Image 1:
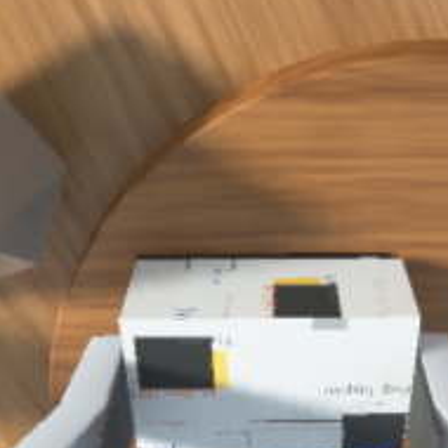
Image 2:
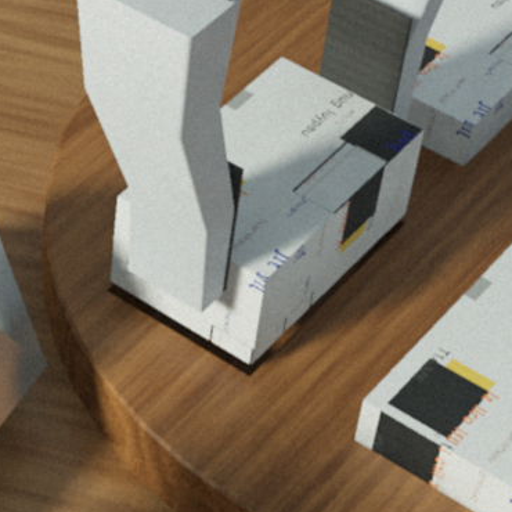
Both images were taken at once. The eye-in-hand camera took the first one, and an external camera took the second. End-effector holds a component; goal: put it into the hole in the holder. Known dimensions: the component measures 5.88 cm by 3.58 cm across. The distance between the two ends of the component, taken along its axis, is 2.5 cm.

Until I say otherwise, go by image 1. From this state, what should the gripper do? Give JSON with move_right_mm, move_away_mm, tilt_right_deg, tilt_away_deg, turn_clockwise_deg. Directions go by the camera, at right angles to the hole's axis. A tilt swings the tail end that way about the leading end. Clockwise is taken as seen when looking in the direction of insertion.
{"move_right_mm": -0.4, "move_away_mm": 0.2, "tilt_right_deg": 0, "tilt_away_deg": 0, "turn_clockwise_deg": 0}
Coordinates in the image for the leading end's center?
(269, 327)
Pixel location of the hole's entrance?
(268, 322)
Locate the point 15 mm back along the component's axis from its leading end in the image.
(270, 364)
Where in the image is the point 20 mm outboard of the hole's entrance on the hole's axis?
(268, 372)
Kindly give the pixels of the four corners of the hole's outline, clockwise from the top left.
(135, 254), (399, 252), (387, 382), (150, 384)
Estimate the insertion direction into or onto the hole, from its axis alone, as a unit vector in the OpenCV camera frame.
[-0.01, -0.54, 0.84]
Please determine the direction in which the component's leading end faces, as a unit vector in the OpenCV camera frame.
[-0.01, -0.54, 0.84]
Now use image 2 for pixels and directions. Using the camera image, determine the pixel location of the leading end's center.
(260, 246)
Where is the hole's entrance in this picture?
(258, 256)
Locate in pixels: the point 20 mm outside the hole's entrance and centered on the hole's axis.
(269, 188)
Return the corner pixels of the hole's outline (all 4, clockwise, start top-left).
(106, 290), (266, 148), (406, 222), (249, 376)
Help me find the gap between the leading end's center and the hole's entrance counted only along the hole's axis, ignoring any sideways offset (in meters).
0.0025
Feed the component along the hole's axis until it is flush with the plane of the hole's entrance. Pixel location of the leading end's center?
(258, 254)
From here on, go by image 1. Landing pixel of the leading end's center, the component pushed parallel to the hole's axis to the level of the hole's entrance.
(269, 321)
